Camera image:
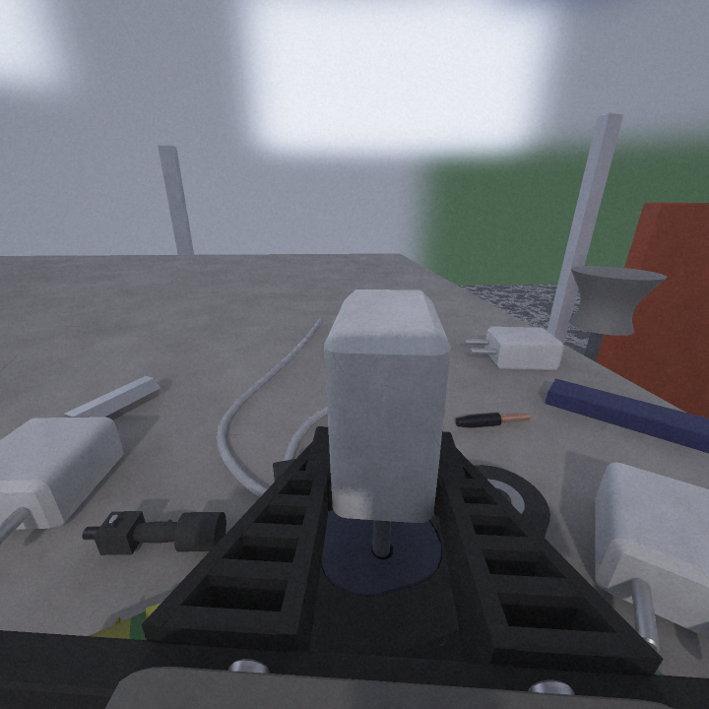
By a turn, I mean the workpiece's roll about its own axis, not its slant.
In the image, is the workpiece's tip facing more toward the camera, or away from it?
away

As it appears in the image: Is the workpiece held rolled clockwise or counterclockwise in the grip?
clockwise

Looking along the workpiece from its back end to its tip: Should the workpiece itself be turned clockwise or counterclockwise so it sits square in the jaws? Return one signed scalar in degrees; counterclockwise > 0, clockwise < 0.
+2
